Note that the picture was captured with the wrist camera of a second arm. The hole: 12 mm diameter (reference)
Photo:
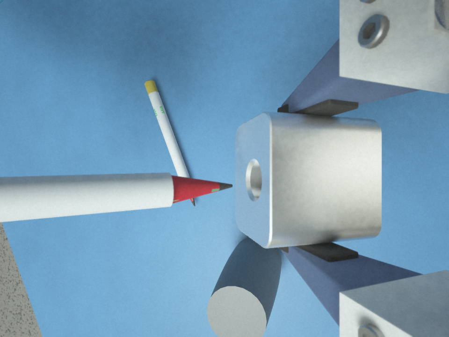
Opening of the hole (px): (253, 180)
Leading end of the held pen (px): (231, 185)
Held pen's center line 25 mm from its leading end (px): (158, 190)
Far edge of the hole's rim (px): (247, 180)
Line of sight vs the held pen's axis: 62°
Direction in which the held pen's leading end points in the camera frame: [0.89, -0.03, 0.45]
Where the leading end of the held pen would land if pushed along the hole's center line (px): (248, 185)
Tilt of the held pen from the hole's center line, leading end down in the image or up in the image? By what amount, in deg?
Up, 2°
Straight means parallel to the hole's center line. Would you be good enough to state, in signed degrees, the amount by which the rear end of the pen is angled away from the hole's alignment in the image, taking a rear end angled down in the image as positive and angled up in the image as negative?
+2°
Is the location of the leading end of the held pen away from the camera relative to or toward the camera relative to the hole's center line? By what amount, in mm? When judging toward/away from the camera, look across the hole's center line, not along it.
Away, 4.1 mm
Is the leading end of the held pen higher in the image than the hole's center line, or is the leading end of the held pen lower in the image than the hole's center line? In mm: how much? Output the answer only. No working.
Lower, 1.8 mm
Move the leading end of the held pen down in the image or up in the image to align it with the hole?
Up
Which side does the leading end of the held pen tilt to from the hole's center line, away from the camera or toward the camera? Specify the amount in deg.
Away, 11°
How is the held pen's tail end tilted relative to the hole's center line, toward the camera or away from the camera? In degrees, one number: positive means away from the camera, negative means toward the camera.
-11
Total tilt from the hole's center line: 11°
